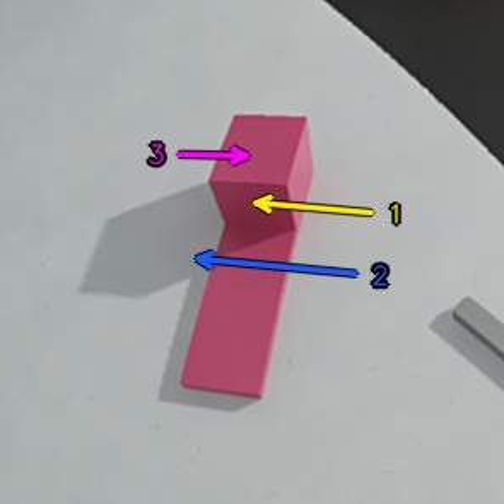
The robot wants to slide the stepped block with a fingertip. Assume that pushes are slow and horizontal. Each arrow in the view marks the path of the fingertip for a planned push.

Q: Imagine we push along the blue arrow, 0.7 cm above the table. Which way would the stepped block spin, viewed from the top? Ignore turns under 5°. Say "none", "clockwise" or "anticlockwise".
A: clockwise
